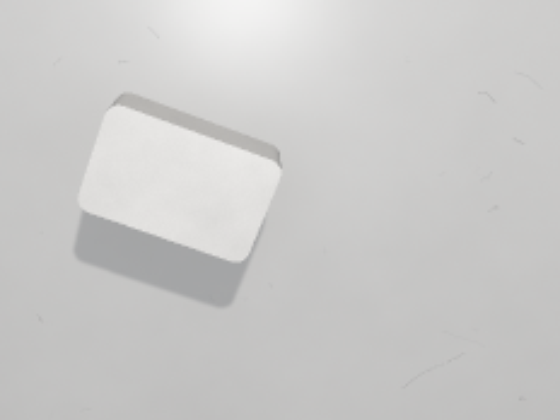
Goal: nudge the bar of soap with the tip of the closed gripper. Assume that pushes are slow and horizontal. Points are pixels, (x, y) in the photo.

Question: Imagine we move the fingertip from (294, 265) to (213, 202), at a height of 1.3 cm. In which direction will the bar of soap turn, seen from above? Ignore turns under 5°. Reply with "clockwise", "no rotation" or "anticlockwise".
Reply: no rotation
